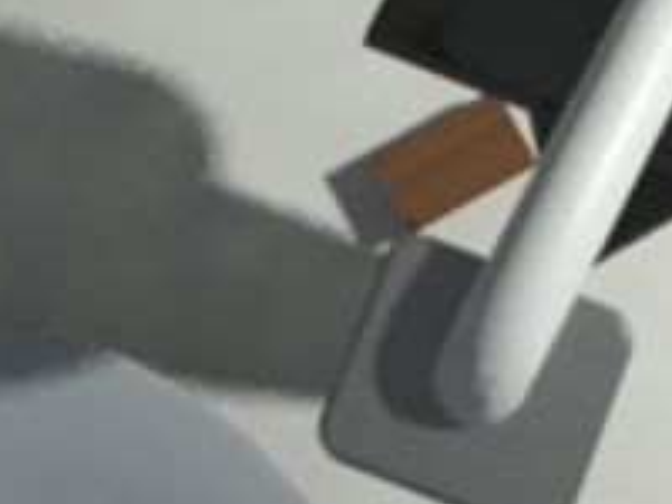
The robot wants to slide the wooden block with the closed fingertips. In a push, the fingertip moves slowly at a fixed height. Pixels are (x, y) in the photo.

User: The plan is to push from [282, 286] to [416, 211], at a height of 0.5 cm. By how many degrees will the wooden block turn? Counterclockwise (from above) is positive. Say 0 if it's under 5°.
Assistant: 16
